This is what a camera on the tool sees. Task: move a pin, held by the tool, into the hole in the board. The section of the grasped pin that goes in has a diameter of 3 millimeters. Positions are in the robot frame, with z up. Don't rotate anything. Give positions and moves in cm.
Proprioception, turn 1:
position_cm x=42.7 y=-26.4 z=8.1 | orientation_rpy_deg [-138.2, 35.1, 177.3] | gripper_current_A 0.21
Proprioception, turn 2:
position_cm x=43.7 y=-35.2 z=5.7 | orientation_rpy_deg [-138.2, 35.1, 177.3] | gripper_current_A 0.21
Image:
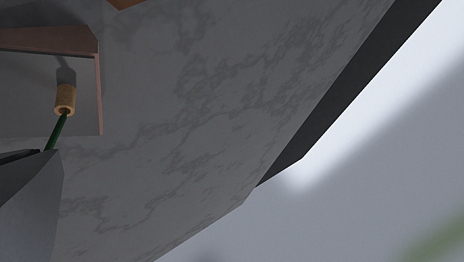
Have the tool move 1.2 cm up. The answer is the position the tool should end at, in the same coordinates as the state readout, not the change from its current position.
x=43.7 y=-35.2 z=6.9

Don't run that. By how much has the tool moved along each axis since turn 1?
x=1.0 y=-8.8 z=-2.4
